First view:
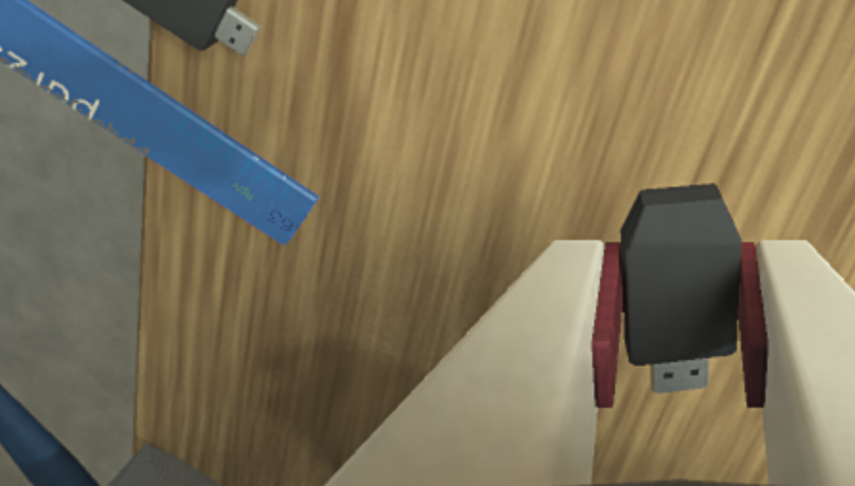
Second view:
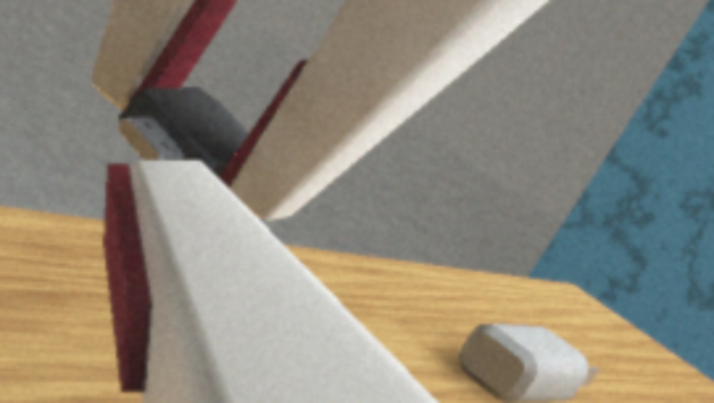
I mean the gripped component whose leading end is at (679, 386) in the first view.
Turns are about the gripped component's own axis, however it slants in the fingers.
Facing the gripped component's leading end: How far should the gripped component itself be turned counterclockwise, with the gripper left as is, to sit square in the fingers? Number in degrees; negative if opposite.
10
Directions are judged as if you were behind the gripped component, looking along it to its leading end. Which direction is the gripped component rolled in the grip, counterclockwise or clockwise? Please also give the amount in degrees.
counterclockwise, 10°
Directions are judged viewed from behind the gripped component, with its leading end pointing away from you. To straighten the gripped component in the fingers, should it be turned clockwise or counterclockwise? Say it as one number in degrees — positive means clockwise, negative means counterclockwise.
10
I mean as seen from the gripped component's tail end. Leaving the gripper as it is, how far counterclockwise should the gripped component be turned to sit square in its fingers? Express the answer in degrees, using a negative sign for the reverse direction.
-10
